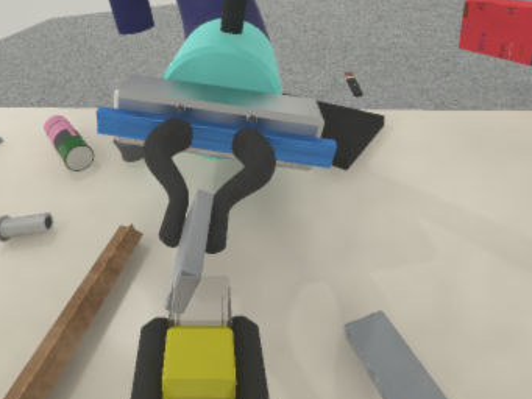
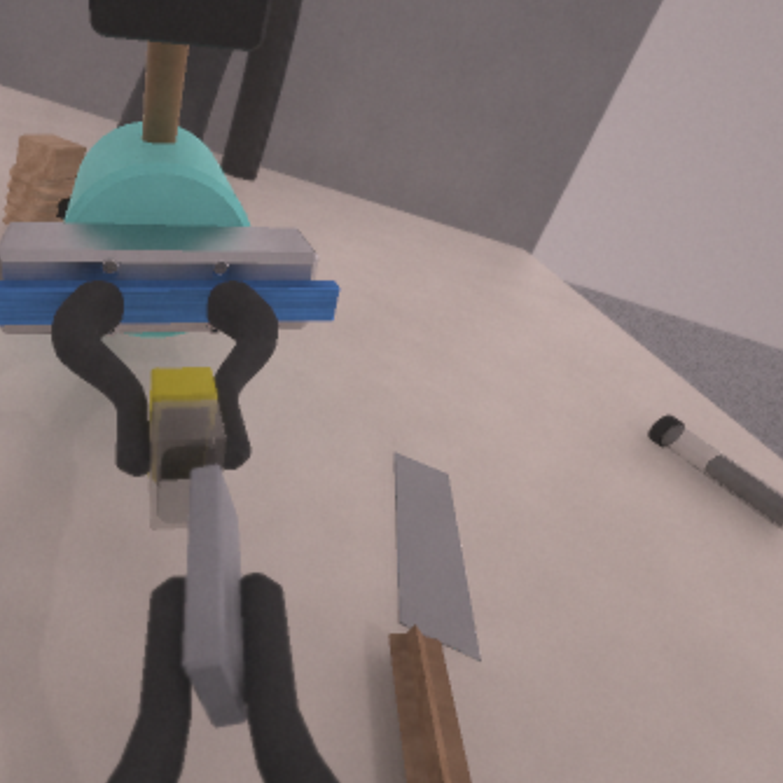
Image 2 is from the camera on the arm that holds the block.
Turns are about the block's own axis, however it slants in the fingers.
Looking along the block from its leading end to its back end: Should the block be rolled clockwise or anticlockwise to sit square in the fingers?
anticlockwise
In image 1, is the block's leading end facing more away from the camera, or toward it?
toward
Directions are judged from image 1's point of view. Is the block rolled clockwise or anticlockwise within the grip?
clockwise
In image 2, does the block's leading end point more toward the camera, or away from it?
away
